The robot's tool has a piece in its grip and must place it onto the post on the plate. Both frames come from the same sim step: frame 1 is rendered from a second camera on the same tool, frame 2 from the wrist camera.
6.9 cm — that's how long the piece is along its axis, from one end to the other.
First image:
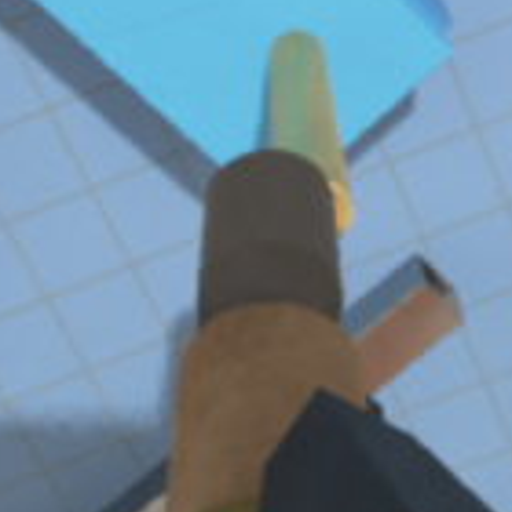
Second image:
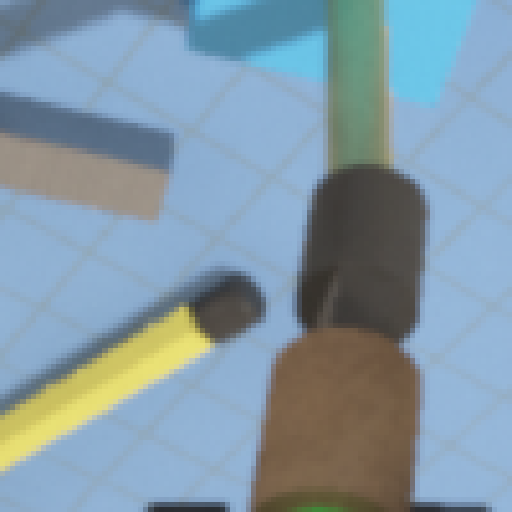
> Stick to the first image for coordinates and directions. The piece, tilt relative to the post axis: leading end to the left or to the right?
right
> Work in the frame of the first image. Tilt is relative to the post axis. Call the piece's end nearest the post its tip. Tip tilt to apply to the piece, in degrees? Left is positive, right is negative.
+2°
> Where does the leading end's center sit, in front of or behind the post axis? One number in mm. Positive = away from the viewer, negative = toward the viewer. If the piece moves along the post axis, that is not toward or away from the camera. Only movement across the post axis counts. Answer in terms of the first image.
-4
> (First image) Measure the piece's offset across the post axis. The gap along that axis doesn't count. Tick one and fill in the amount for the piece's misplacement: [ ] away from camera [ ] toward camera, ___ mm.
Toward camera, 4 mm
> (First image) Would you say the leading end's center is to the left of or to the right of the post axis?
left
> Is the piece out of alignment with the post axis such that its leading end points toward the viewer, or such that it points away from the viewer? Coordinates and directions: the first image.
toward
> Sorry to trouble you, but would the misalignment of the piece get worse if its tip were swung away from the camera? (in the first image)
No
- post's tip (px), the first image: (315,215)
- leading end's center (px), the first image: (269,203)
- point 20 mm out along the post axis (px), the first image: (328,326)
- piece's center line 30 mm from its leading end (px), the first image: (270,429)
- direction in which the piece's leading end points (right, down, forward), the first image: [-0.05, -0.42, 0.91]
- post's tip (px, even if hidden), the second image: (360,224)
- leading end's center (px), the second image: (369,208)
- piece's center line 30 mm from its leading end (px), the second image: (340,427)
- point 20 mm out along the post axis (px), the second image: (362,355)
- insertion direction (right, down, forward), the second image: [0.01, -0.69, 0.73]
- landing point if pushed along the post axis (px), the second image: (369,181)
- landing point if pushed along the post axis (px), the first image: (268,182)
